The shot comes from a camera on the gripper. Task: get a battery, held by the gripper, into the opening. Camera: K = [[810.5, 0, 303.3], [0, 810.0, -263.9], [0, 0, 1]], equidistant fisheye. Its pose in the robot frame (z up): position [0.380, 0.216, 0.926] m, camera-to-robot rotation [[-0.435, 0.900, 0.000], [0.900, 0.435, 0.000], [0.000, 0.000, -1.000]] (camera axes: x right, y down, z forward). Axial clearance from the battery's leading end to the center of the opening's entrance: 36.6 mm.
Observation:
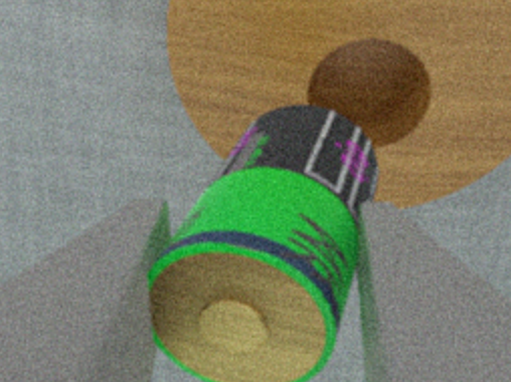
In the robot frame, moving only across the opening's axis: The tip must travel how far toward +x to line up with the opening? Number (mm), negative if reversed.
-8.9
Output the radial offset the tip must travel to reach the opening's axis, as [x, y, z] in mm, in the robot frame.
[-8.9, 14.6, 0.0]
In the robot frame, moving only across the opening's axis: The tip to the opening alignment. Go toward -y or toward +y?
+y
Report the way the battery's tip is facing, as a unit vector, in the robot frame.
[-0.03, 0.20, -0.98]
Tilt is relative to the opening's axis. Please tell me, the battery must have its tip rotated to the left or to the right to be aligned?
To the left.
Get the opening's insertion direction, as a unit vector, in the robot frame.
[0.00, 0.00, -1.00]
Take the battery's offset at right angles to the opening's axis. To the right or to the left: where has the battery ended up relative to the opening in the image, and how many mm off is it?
To the left, 17.1 mm
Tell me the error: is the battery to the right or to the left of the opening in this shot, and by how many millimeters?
To the left, 17.1 millimeters
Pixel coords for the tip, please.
x=306, y=168
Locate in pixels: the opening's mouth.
x=369, y=95
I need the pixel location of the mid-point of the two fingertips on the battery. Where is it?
x=263, y=237
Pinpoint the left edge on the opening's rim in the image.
x=307, y=101
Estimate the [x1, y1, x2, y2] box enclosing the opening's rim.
[306, 38, 431, 148]
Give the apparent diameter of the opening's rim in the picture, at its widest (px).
125
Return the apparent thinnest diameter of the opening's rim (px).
108
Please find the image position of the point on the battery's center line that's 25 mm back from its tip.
x=282, y=221
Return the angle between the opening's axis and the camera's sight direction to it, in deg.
26
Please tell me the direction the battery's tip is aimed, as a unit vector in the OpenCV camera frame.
[0.19, 0.06, 0.98]
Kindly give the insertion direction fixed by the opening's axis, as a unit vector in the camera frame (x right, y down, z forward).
[0.00, 0.00, 1.00]
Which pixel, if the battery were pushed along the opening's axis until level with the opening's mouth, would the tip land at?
x=306, y=101
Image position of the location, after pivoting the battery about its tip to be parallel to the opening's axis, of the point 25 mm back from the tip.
x=306, y=228
